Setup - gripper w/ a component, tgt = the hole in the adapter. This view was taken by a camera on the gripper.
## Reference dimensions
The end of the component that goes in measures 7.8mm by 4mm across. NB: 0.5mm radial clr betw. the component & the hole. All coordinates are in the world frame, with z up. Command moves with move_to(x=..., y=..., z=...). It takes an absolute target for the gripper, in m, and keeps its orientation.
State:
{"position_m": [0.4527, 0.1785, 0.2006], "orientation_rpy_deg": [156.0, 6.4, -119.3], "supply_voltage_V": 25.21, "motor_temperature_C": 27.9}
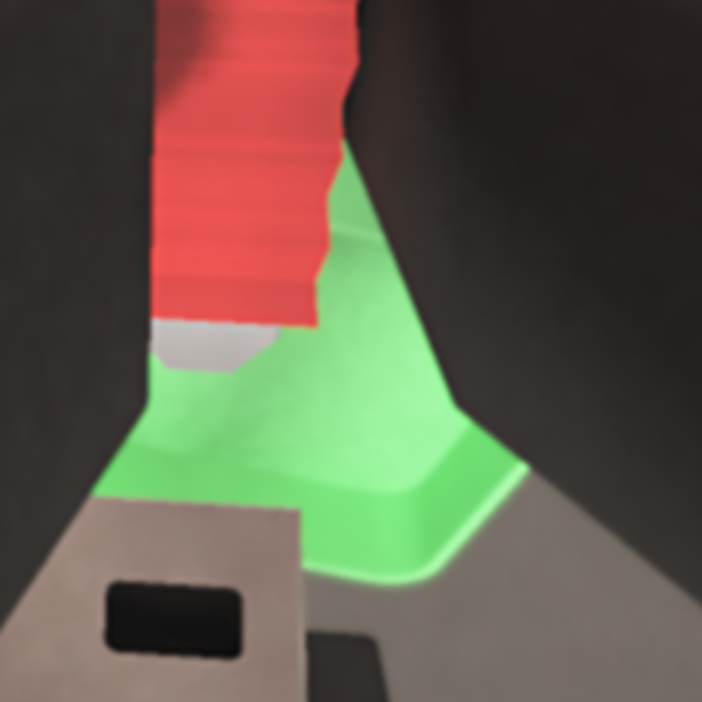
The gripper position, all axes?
[0.4527, 0.1785, 0.2006]

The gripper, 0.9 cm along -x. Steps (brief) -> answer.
Now at [0.4527, 0.1785, 0.2006]
Move by [-0.0090, 0.0000, 0.0000]
x: 0.4527 - 0.0090 = 0.4437
y: 0.1785 + 0.0000 = 0.1785
z: 0.2006 + 0.0000 = 0.2006
So: move_to(x=0.4437, y=0.1785, z=0.2006)

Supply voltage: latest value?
25.21 V
